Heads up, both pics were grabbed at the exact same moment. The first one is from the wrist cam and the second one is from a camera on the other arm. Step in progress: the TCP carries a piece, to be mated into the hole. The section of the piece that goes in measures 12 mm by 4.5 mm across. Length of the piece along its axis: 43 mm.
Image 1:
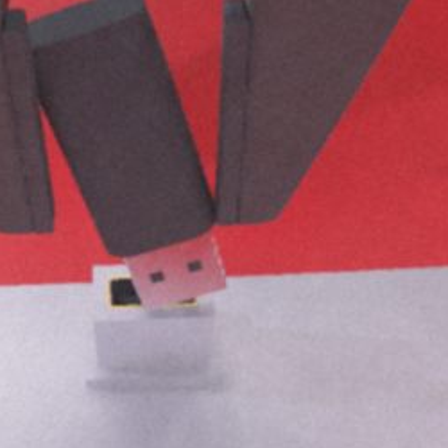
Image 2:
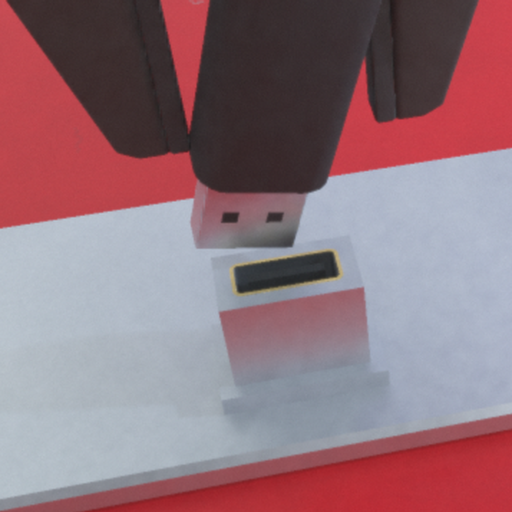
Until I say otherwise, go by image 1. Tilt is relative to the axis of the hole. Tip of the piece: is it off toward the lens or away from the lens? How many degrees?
Toward the lens, 10°
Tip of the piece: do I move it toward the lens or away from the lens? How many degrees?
Away from the lens, 10°
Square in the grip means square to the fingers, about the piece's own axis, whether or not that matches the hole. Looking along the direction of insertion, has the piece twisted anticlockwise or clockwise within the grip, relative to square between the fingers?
anticlockwise
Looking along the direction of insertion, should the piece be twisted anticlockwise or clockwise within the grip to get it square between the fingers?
clockwise
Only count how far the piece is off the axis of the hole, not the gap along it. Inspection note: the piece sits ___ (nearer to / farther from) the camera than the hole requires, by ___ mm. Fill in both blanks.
Nearer to, 3.0 mm
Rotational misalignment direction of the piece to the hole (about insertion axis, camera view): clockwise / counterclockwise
counterclockwise
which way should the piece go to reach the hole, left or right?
left
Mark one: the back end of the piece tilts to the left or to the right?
left
